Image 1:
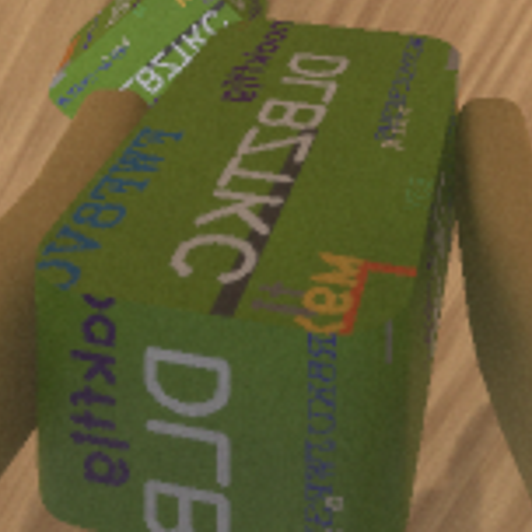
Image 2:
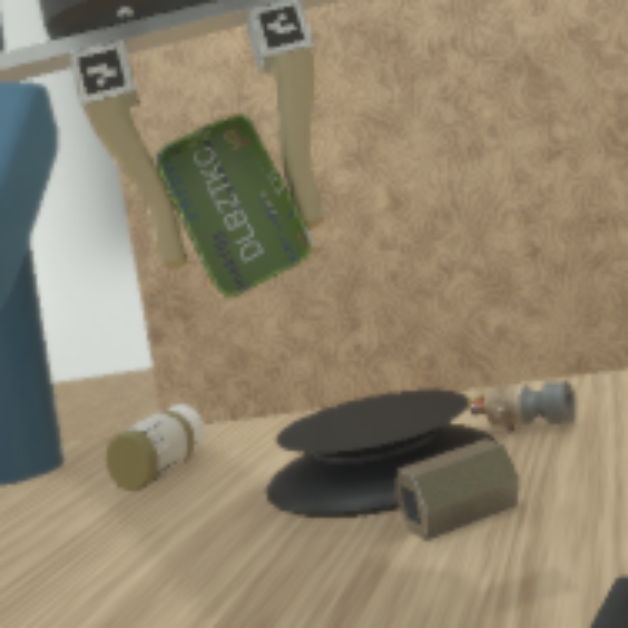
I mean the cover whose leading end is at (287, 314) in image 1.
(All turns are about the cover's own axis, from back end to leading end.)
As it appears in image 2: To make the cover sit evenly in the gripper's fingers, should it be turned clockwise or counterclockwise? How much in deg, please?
Clockwise, 11°

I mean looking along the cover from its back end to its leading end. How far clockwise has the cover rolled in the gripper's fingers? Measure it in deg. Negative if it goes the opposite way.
11
